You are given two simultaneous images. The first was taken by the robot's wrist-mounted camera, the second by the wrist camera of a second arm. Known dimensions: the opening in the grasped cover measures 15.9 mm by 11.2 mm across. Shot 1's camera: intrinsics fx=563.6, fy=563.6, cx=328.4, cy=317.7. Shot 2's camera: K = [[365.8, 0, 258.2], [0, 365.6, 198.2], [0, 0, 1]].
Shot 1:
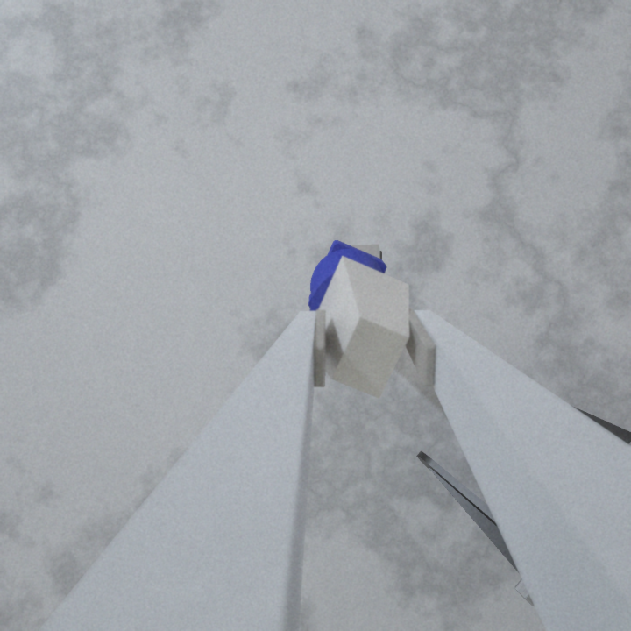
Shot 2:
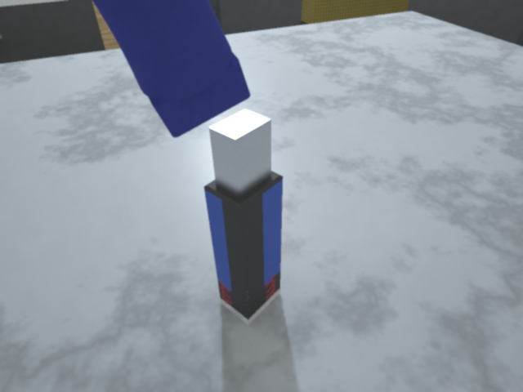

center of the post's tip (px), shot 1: (365, 264)
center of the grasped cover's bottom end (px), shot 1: (345, 280)
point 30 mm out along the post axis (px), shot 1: (371, 244)
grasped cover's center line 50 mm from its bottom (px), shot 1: (355, 313)
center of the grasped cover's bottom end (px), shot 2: (201, 99)
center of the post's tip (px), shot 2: (240, 123)
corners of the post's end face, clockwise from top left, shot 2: (208, 127), (245, 109), (271, 119), (235, 139)
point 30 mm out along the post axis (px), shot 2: (233, 12)
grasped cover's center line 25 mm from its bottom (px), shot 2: (160, 16)
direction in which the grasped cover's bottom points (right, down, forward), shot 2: [0.24, 0.54, 0.81]
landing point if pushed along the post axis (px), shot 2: (204, 124)
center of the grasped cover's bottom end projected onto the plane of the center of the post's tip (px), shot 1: (345, 284)
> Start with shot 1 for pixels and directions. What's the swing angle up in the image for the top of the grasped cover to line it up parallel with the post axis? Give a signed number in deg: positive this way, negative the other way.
21
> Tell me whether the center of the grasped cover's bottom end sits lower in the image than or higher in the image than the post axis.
lower
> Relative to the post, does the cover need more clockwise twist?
No.
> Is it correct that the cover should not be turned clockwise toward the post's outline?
Yes
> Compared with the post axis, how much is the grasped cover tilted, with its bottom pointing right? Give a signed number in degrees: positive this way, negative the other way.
-2
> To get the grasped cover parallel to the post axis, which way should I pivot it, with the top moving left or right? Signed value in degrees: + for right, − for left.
-2
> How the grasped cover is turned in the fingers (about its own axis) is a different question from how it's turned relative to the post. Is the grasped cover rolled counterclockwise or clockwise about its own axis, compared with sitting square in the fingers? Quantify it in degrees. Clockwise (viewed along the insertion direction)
clockwise, 24 degrees
